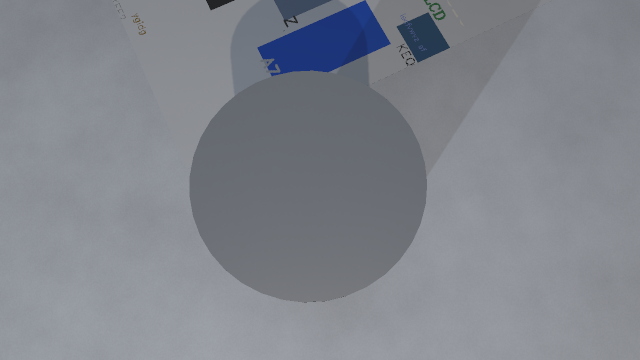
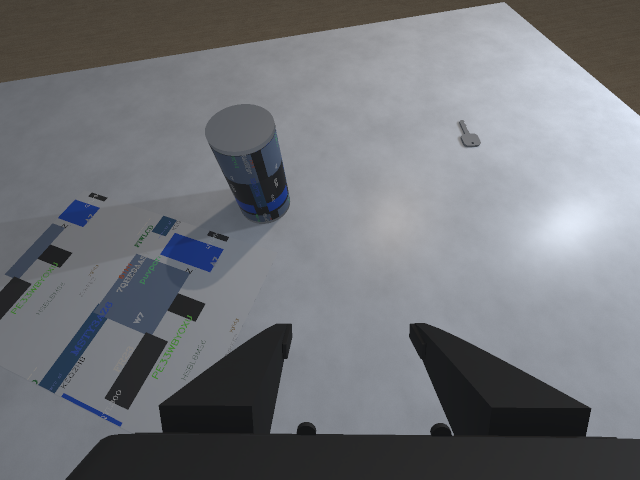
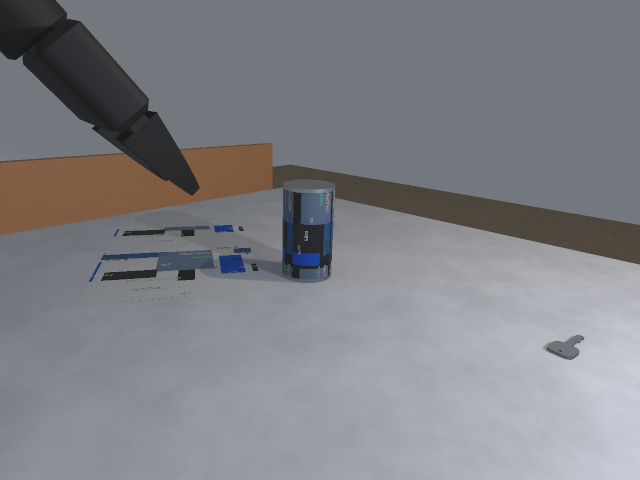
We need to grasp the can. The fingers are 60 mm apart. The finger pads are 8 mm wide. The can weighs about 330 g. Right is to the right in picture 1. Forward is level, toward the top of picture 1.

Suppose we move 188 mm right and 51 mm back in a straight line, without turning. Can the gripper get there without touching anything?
Yes
